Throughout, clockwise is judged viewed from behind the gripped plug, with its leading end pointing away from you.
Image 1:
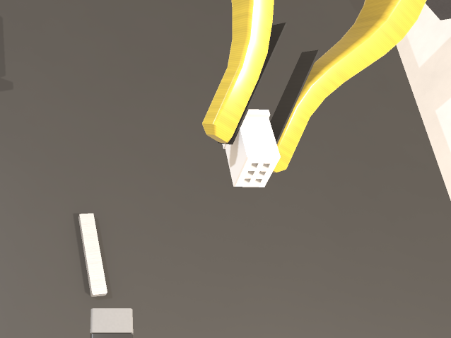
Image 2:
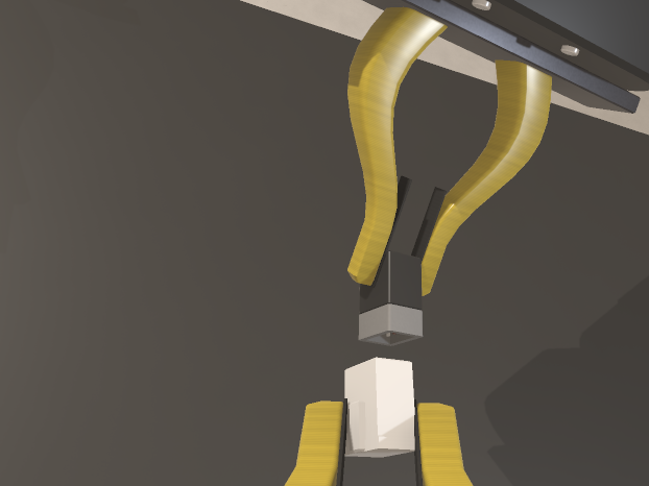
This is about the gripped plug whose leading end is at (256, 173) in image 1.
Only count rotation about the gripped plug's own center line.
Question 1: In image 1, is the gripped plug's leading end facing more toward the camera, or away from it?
toward

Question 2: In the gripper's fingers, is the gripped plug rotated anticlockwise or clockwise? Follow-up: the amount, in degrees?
clockwise, 32°
